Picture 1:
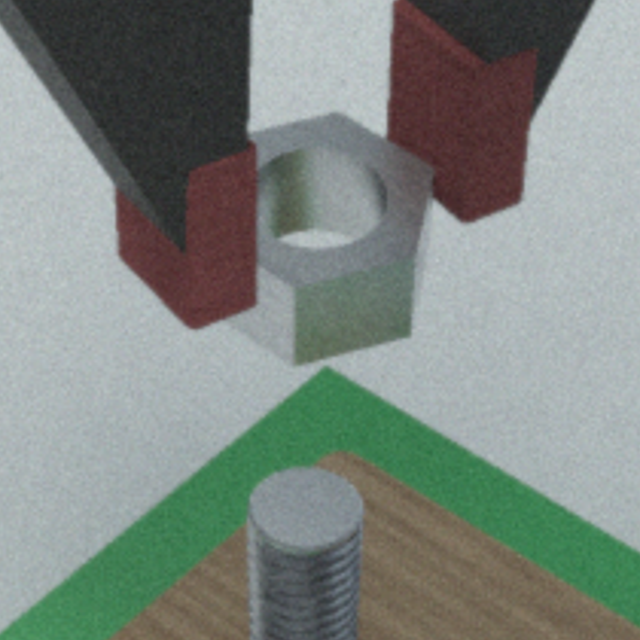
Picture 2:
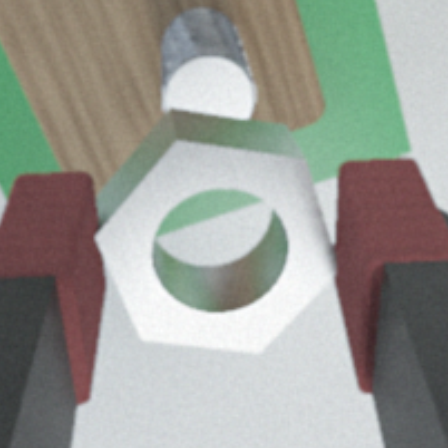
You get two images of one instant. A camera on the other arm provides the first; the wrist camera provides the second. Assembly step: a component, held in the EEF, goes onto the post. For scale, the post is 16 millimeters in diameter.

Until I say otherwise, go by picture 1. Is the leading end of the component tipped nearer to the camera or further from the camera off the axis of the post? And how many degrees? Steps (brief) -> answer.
Leading end at [315, 279]
10 mm back along its center line: [316, 219]
If it were straight, that would be at [317, 215]
The difference has a component of 4.3 px nearer to the camera
At about 5.56 px/mm, that's 4.3 / 5.56 = 0.8 mm
Its rear end leans asin(0.8 / 10) = 5° that way, so its leading end points further from the camera
=> Further, 5°
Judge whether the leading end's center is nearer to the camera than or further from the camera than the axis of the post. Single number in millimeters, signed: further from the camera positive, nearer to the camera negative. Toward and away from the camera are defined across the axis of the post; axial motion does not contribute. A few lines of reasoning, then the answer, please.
Picture 1: leading end at [315, 279], post at [305, 506]
Picture 2: leading end at [209, 209], post at [209, 100]
Let g be the gap along the axis, d the offset away from picture 1's camera, and s the offset to the right in picture 1
s ≈ 0.8 mm
In picture 1 it looks 27.6 mm out along the axis: 0.68 g + 0.73 d = 27.6
In picture 2 it looks -2.1 mm across the axis (right is positive): -0.64 d - 0.77 s = -2.1
Solving: g = 38.1 mm, d = 2.3 mm
=> 2.3
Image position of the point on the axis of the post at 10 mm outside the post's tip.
[306, 454]
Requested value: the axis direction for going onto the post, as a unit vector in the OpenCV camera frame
[-0.02, 0.62, 0.79]
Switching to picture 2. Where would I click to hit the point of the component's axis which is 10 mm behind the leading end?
[217, 240]
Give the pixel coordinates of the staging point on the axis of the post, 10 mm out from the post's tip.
[212, 121]
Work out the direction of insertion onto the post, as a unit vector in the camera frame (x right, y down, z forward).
[-0.05, -0.52, 0.85]
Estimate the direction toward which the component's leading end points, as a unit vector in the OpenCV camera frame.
[-0.09, -0.46, 0.88]
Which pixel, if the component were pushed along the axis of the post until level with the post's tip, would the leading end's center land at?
[198, 109]
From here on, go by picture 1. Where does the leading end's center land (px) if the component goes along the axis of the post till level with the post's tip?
[311, 494]
